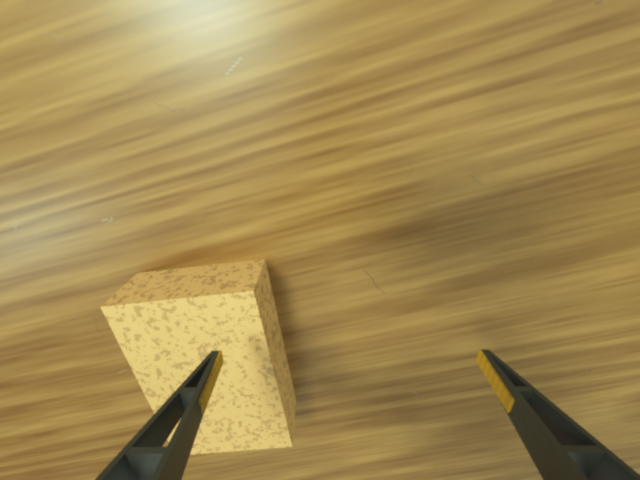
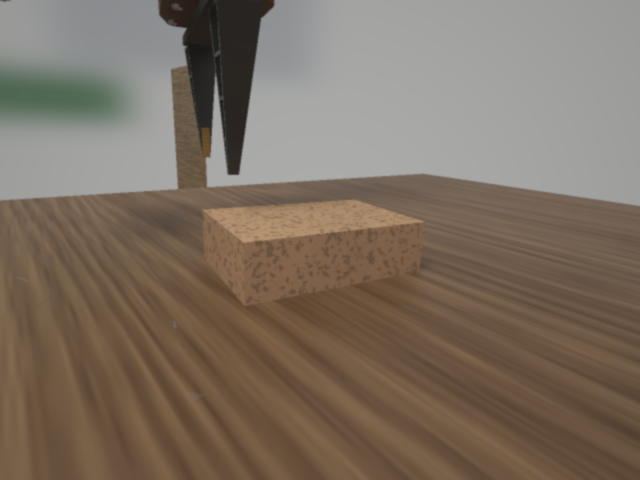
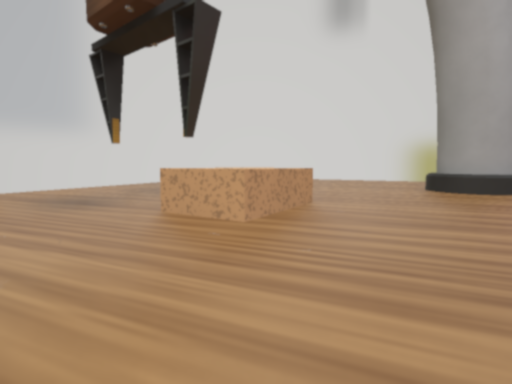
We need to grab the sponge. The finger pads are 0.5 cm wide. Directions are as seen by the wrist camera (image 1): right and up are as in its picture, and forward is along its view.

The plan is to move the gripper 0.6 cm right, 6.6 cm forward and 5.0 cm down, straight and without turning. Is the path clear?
No

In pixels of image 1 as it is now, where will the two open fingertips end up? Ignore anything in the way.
(272, 400) and (427, 399)

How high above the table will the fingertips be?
0.5 cm
